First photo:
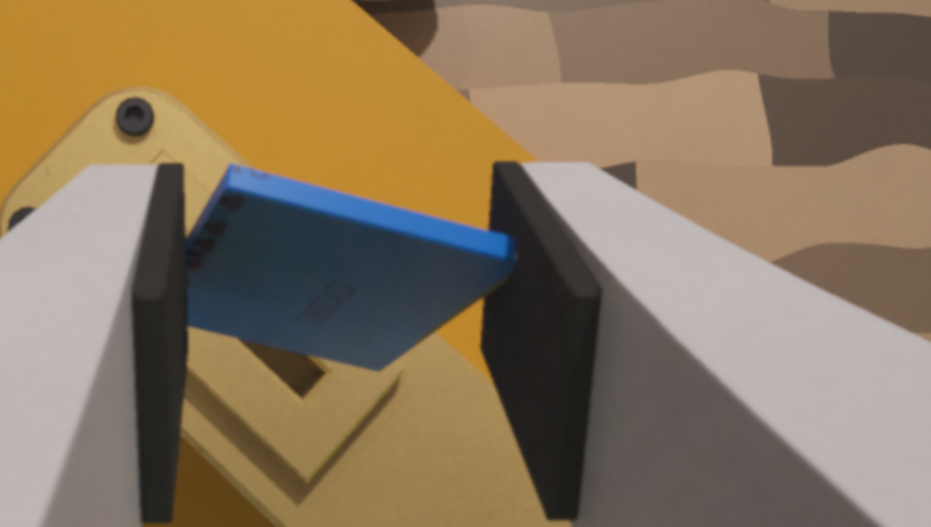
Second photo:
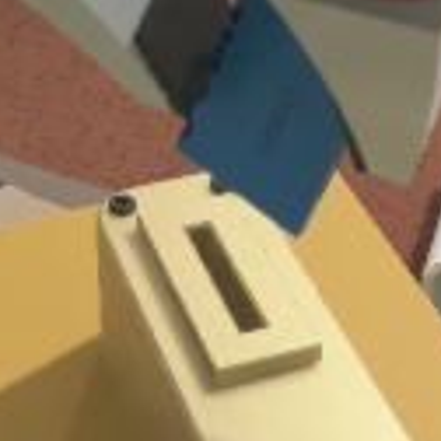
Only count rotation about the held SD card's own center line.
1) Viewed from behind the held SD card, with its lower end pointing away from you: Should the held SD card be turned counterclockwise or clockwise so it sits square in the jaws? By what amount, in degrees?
Counterclockwise, 9°
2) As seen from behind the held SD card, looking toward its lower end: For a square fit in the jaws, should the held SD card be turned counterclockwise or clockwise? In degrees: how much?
Counterclockwise, 9°
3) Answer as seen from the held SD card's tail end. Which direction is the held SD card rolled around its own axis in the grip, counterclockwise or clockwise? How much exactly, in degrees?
Clockwise, 9°
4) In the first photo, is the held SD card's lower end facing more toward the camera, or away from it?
Away
